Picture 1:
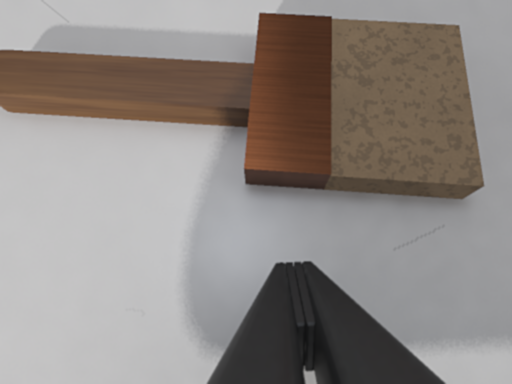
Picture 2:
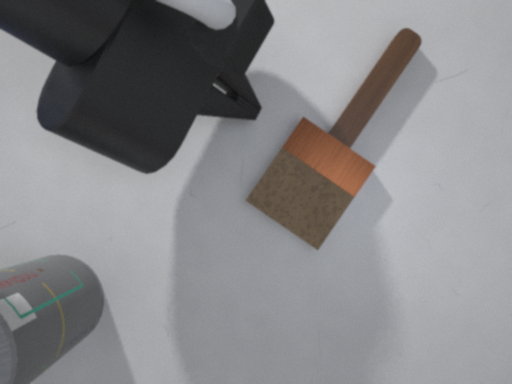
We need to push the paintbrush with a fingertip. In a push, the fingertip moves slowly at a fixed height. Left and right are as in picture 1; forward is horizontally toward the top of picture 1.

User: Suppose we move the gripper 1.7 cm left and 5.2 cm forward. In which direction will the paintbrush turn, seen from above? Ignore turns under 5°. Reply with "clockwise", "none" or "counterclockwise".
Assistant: clockwise
